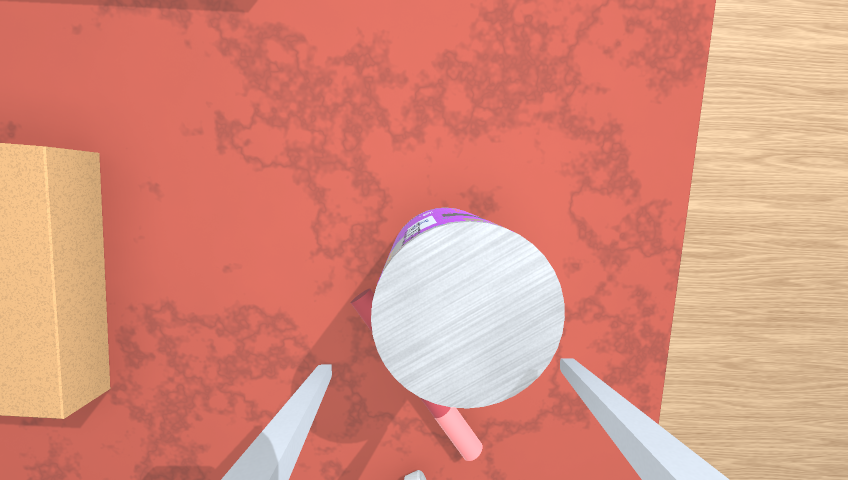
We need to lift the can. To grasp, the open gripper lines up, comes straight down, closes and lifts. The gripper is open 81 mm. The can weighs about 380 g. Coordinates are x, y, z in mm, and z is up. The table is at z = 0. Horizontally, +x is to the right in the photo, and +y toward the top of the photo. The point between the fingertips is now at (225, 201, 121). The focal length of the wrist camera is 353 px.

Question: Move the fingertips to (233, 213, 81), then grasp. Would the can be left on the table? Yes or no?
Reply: No

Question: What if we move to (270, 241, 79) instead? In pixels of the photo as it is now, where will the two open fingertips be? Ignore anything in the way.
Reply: (449, 240) and (624, 237)

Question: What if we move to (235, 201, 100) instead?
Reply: (369, 342) and (563, 338)

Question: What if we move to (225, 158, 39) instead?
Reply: (366, 368) and (501, 364)

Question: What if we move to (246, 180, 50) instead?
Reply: (400, 340) and (543, 337)
